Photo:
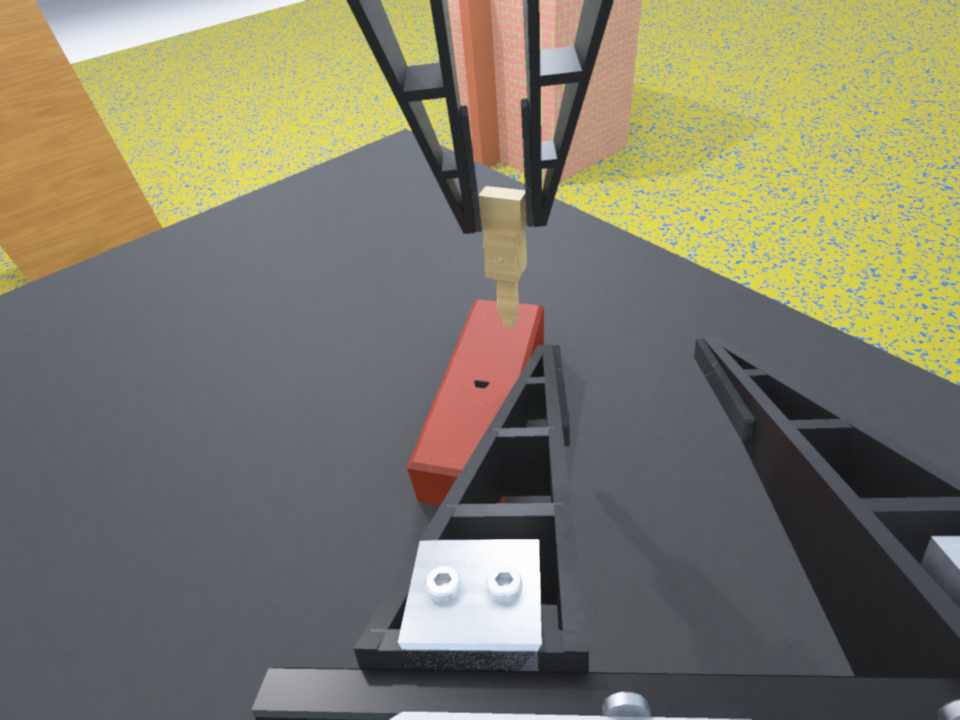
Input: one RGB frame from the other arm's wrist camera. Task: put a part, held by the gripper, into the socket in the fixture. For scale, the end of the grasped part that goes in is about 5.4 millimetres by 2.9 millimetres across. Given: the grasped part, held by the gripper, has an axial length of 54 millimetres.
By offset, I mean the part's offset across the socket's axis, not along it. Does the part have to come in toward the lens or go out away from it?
in
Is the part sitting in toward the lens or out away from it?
out
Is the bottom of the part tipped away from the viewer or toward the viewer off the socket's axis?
toward
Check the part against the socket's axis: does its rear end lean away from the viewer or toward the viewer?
away
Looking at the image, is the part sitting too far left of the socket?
No
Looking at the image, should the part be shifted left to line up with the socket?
Yes
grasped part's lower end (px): (509, 325)
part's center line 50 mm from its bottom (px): (502, 205)
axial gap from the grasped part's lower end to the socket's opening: 16.5 mm
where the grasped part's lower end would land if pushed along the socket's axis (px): (511, 356)
